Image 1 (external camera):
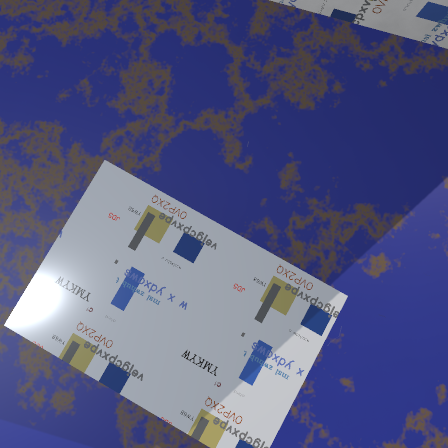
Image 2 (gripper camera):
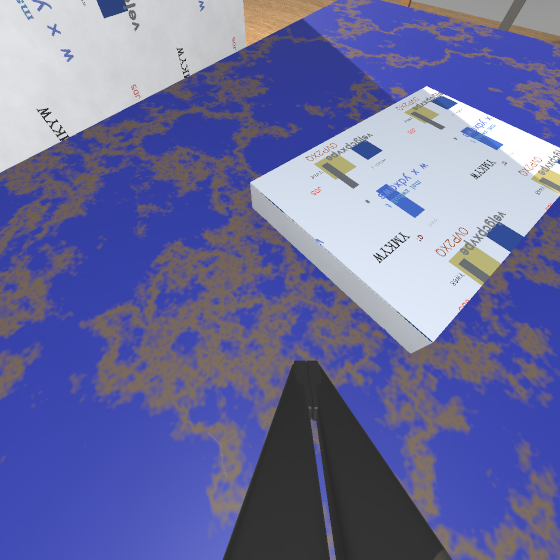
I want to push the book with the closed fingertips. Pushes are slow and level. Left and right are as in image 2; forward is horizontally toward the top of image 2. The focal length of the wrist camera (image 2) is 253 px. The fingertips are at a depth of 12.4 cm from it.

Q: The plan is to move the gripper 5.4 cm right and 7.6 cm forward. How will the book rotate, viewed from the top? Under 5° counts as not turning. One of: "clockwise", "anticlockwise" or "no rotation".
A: no rotation
